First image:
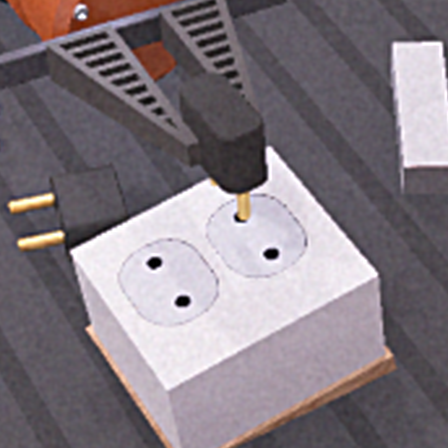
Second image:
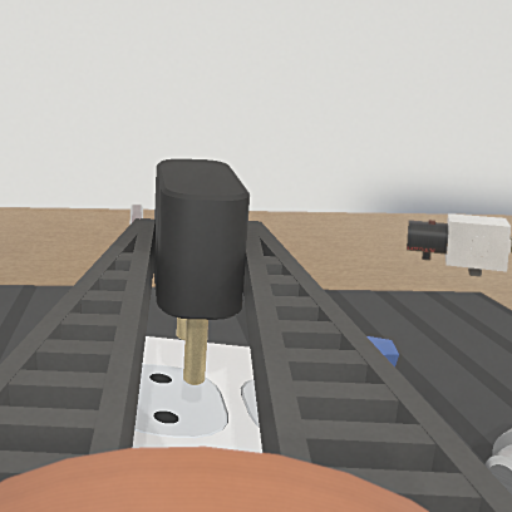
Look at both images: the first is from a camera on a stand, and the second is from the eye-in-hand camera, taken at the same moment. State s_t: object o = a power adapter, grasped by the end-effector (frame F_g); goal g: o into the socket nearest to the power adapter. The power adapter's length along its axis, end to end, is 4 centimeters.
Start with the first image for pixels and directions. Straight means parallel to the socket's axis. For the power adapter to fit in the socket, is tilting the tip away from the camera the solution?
Yes
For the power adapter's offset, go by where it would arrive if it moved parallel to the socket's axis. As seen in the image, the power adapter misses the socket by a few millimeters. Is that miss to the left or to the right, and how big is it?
To the left, 6 mm
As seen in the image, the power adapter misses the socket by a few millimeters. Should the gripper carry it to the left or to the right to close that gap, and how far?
To the right, 6 mm
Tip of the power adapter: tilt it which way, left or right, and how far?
3° to the right
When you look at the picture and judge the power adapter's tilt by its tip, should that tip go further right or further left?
The tip should go further right.
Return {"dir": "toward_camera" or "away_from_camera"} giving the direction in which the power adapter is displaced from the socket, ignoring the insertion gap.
{"dir": "away_from_camera"}
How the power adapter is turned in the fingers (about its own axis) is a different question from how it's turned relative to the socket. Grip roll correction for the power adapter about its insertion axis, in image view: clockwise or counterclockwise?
clockwise
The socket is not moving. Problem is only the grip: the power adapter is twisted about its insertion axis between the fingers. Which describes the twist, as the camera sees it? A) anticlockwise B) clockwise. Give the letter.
A
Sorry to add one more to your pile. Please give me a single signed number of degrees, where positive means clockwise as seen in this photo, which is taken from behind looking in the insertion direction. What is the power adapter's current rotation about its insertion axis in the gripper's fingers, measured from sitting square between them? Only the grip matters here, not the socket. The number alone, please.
-6
